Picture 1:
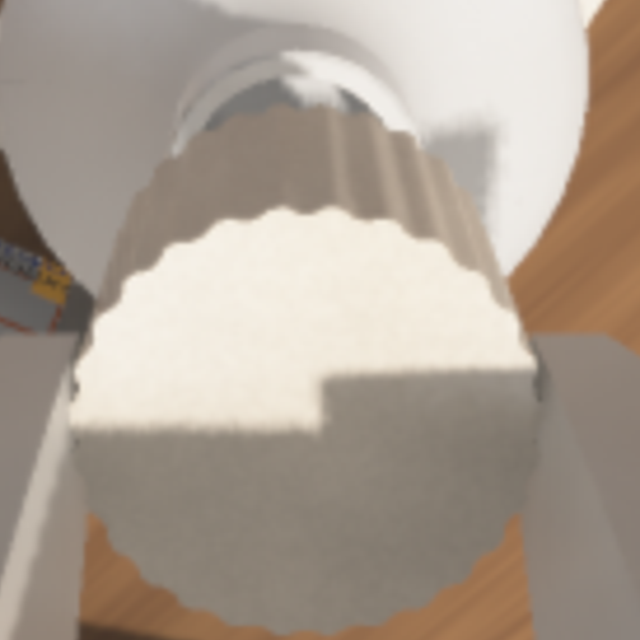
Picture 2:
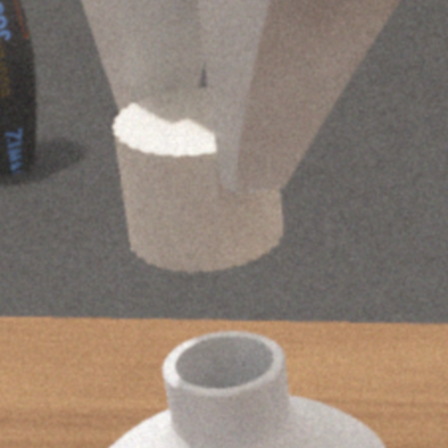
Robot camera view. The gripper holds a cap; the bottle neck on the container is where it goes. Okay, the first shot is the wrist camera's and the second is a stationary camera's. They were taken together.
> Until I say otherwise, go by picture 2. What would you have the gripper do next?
It's lined up and straight, so slide it straight on.
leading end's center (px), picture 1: (302, 295)
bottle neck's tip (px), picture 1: (294, 184)
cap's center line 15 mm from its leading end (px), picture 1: (303, 363)
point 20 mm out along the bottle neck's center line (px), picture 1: (296, 245)
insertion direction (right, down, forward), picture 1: [0.00, -0.46, 0.89]
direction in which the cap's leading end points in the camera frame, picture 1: [0.01, -0.46, 0.89]
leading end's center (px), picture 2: (207, 234)
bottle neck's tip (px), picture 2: (224, 361)
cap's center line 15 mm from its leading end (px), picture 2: (199, 174)
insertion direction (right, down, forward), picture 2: [0.01, 0.83, 0.55]
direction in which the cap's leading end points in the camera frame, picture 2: [0.01, 0.83, 0.56]
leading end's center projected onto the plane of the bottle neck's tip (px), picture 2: (223, 361)
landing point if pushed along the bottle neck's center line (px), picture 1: (297, 183)
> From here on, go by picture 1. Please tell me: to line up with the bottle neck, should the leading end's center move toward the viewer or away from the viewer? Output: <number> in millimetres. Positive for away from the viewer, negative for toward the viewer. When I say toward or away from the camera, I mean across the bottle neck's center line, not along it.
0.1
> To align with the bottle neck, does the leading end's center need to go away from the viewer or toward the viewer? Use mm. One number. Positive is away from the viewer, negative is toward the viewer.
0.1
